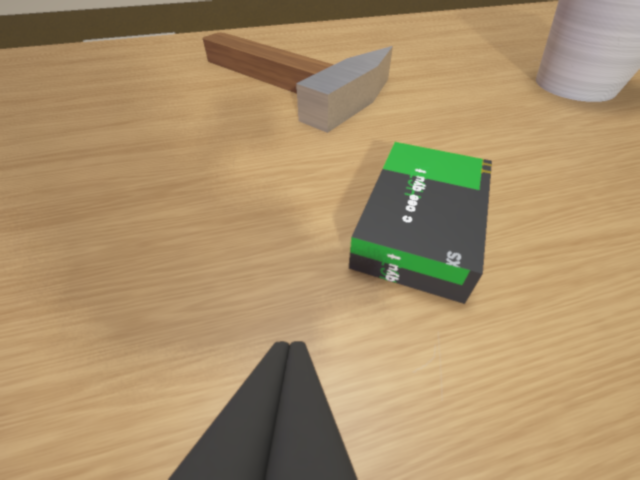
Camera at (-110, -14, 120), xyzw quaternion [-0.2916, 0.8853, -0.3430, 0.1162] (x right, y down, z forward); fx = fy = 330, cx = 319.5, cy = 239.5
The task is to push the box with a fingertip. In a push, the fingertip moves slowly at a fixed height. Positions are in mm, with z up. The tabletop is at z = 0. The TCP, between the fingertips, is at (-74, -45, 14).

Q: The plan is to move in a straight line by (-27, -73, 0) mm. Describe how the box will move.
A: It slides, and turns counterclockwise by about 15° (seen from above).

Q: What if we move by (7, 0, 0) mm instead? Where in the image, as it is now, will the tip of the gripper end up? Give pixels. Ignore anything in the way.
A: (273, 340)

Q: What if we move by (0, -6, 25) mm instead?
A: (297, 297)

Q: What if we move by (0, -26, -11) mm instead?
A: (334, 312)
